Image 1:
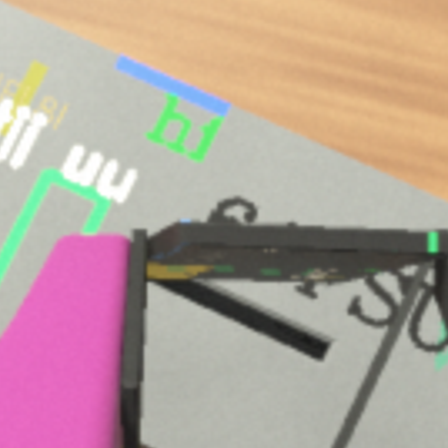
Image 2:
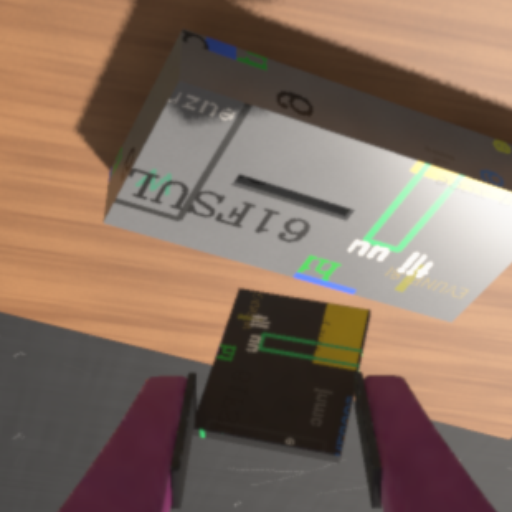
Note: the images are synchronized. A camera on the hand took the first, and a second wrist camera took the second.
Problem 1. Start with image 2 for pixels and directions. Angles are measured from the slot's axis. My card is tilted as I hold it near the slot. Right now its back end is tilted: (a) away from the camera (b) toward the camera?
b
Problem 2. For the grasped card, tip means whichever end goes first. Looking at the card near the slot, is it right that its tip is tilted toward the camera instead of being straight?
No
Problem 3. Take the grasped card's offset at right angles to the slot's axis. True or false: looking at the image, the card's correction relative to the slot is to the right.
False
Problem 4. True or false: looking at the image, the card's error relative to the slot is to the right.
True
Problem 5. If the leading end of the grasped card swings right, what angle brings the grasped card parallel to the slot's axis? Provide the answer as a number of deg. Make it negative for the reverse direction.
-13
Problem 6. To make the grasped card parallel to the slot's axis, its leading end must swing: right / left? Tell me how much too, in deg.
Left, 13°
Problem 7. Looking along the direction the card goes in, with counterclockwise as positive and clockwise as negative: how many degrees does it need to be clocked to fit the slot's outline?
-26°
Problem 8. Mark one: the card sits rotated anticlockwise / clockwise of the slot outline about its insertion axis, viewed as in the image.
anticlockwise
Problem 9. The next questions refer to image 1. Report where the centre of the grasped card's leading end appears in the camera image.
(225, 270)
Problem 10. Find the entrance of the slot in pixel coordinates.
(231, 308)
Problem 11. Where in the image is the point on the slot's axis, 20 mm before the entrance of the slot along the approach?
(236, 273)
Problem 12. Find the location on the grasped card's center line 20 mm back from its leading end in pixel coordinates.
(279, 251)
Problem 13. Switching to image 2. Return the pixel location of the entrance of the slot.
(293, 197)
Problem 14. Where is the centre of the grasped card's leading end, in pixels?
(304, 301)
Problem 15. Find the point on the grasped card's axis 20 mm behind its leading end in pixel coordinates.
(280, 387)
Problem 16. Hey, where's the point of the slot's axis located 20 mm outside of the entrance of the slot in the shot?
(296, 277)
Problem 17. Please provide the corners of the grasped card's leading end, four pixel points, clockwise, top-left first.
(239, 286), (371, 308), (370, 316), (239, 295)
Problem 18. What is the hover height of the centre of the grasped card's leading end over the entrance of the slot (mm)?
26.3 mm
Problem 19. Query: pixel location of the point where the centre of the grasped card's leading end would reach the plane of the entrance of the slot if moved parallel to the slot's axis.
(300, 194)
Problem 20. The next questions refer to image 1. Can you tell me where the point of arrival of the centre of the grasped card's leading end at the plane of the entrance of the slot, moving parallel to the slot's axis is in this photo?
(221, 316)
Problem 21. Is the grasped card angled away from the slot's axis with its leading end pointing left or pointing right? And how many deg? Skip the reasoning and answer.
Left, 13°
